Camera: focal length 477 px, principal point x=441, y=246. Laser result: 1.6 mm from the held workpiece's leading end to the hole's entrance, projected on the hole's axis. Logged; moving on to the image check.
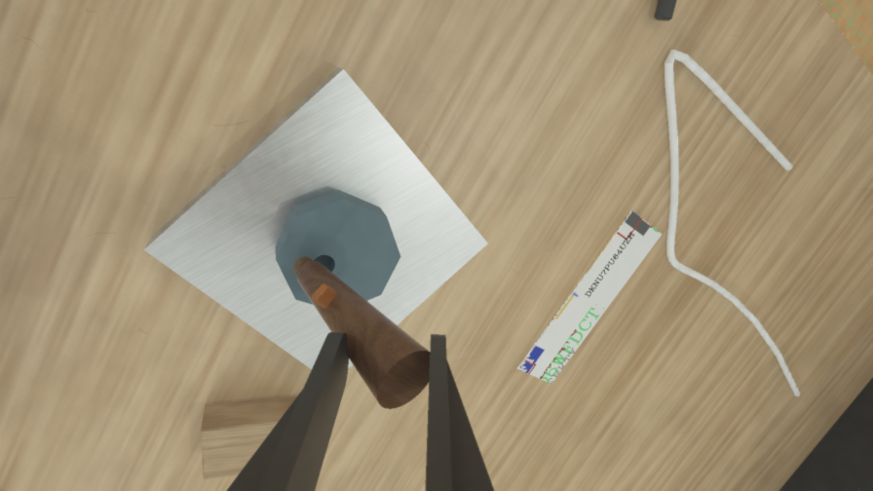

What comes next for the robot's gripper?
Swing the held workpiece's back end 19° to the left and 12° nearer to the camera, pivoting on its tip. Shift the held workpiece 8 mm to the right and 3 mm further from the camera. Then push it straight in.
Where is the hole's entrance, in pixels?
x=323, y=265
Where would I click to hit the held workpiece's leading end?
x=302, y=265
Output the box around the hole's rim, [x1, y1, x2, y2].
[312, 255, 335, 275]
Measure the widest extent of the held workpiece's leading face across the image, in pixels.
20
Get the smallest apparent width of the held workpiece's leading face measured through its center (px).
15
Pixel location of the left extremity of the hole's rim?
x=312, y=267
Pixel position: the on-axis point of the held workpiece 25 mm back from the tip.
x=332, y=297
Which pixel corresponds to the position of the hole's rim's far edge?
x=325, y=274
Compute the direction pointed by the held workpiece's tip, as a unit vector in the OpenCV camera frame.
[-0.62, -0.45, 0.64]
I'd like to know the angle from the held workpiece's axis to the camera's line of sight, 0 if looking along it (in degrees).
40
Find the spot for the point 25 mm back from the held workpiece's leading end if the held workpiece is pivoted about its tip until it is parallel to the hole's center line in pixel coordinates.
x=307, y=293
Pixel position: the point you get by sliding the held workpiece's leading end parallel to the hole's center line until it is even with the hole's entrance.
x=302, y=263
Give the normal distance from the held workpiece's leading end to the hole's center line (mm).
9
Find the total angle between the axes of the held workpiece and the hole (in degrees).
22
